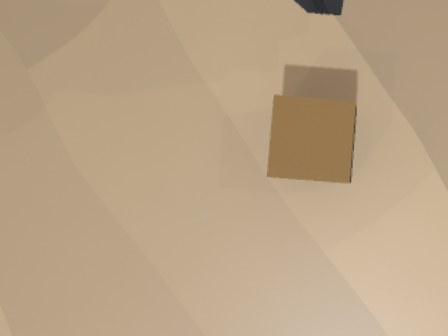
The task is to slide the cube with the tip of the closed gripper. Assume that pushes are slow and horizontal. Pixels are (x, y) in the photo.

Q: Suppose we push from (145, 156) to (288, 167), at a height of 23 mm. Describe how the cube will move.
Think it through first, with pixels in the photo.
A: In the photo, it goes mostly right.
The center of mass is at (315, 141).
The push's line passes below the center of mass.
Pushing right, below the center of mass, turns it counterclockwise.
Answer: It slides, and turns counterclockwise by about 15° (seen from above).
